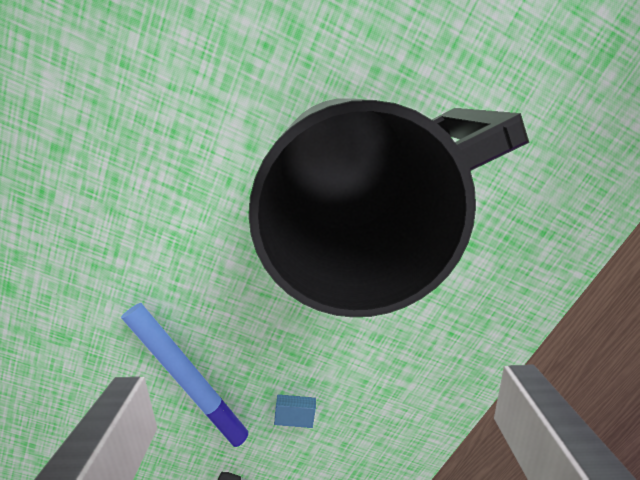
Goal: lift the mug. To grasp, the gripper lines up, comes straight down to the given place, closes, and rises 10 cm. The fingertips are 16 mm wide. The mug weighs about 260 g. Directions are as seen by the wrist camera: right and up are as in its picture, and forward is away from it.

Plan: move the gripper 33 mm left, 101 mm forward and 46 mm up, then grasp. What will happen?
It's held firmly, and lifts cleanly.

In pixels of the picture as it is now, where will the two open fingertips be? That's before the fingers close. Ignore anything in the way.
[178, 223] and [337, 218]

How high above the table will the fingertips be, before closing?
55 mm
